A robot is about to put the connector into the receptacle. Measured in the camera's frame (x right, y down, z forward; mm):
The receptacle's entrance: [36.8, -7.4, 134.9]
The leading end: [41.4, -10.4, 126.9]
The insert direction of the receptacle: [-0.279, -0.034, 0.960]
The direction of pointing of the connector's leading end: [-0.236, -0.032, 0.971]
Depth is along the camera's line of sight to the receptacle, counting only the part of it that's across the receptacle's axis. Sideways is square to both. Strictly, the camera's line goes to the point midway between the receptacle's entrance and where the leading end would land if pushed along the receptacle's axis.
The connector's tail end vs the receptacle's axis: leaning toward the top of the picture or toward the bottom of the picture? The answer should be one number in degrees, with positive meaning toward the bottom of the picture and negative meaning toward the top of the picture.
0
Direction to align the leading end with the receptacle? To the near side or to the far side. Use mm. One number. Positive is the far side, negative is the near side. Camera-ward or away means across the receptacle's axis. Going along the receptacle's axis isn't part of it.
-2
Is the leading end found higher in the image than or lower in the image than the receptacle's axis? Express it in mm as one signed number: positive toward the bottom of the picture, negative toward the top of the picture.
-3
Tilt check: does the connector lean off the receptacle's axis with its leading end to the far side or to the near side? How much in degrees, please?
far side, 3 degrees
